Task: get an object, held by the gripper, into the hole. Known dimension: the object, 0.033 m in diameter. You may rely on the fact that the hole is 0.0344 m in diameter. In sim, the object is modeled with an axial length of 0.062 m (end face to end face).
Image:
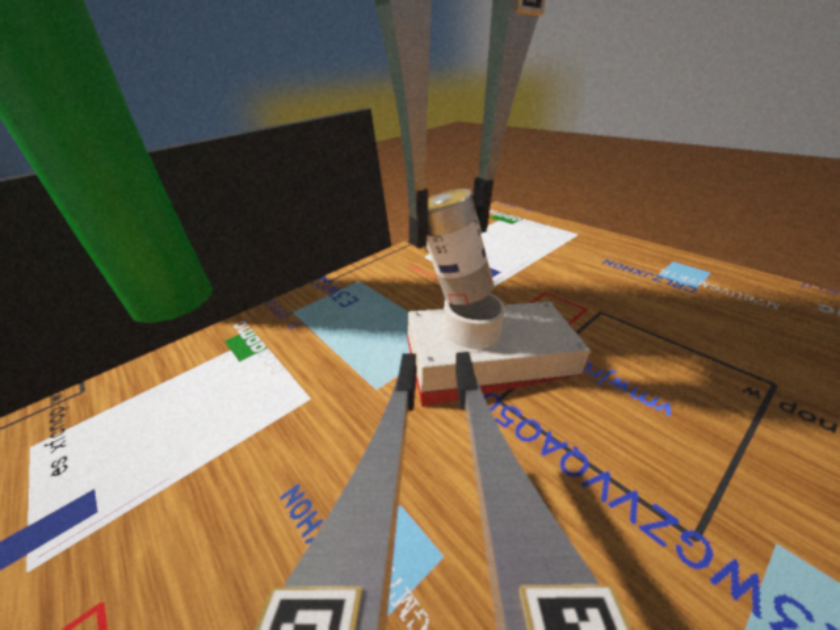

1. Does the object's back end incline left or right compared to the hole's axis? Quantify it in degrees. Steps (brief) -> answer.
Tip at (469, 290)
50 mm back along its center line: (447, 218)
If it were straight, that would be at (478, 215)
The difference has a component of 30.0 px left
At about 1.74 px/mm, that's 30.0 / 1.74 = 17.2 mm
Its back end leans asin(17.2 / 50) = 20° that way, so its tip points right
Answer: left, 20°
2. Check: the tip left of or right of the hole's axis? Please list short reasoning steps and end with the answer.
Tip at (469, 290), hole at (474, 305)
Gap along the axis ≈ 6.6 mm
Pushed straight in, it lands at (468, 299)
Its miss has a component of 7.4 px left
Scale that way ≈ 1.54 px/mm
Offset = 7.4 / 1.54 = 4.8 mm
Answer: left
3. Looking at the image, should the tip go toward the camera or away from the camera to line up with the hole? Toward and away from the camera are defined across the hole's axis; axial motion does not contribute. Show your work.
Tip at (469, 290), hole at (474, 305)
Gap along the axis ≈ 6.6 mm
Pushed straight in, it lands at (468, 299)
Its miss has a component of 5.2 px away from the camera
Scale that way ≈ 0.82 px/mm
Offset = 5.2 / 0.82 = 6.3 mm
Answer: toward
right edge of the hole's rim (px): (501, 308)
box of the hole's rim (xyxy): [448, 291, 501, 320]
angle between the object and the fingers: 20°
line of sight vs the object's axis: 60°
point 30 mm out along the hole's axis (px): (480, 263)
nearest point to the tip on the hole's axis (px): (476, 296)
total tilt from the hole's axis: 20°
